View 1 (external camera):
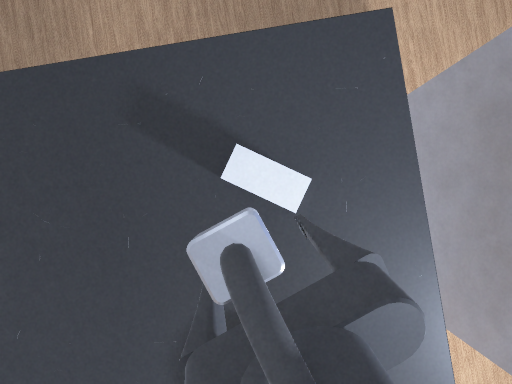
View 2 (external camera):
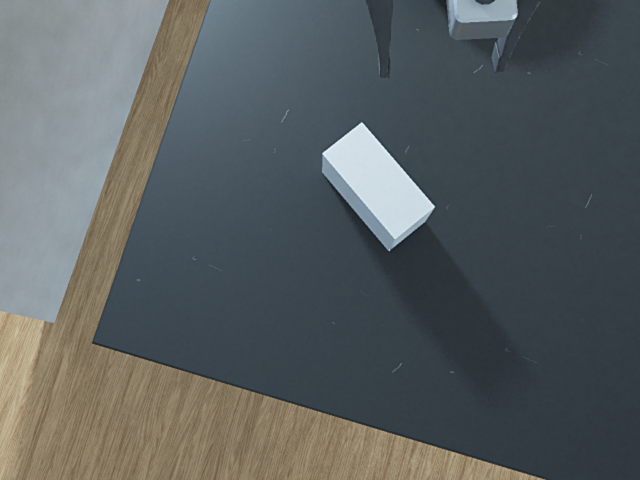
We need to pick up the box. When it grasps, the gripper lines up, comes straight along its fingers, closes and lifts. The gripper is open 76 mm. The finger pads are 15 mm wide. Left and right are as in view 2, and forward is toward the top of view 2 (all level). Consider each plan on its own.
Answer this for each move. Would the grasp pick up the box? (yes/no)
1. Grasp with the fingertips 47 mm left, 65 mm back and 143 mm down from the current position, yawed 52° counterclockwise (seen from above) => no
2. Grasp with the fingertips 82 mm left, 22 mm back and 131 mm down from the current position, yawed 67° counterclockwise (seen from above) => no
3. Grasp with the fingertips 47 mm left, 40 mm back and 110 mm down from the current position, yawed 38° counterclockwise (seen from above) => no
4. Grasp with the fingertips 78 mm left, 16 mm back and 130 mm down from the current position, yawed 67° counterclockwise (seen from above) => no
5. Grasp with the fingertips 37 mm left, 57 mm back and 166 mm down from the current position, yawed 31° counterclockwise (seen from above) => yes
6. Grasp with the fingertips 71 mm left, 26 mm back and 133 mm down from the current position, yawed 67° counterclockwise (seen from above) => no
